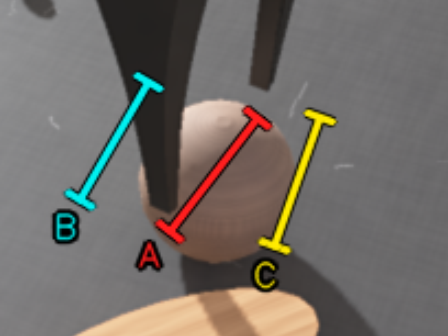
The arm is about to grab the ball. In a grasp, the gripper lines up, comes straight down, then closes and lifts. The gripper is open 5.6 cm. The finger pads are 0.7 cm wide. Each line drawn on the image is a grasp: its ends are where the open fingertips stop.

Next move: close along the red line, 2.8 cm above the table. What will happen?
It's held firmly, and lifts cleanly.
